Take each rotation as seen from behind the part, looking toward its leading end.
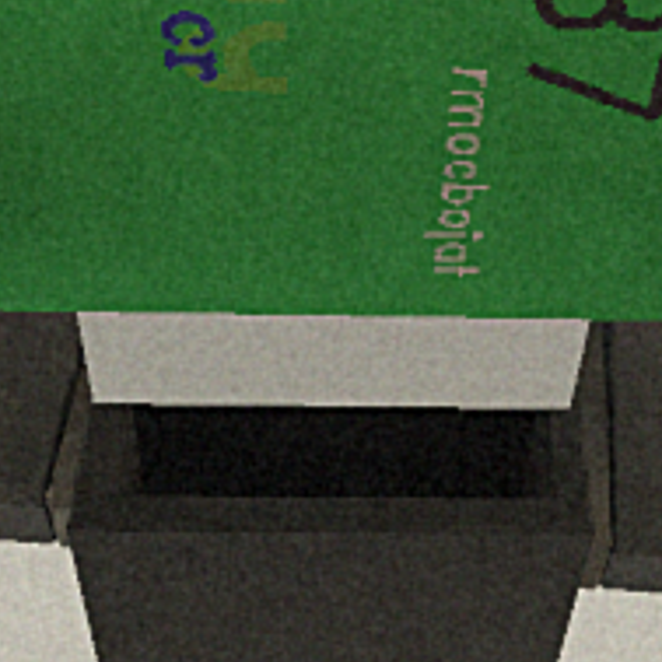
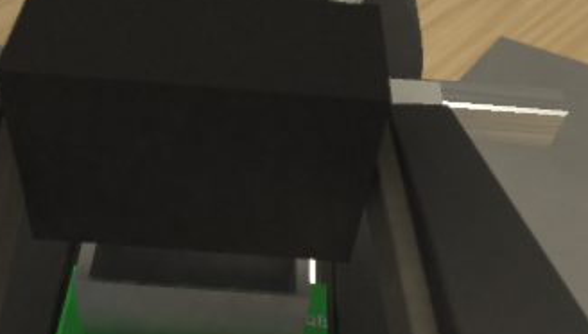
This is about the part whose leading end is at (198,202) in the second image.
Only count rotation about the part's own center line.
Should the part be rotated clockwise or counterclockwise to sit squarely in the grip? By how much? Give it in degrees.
Counterclockwise, 4.6°
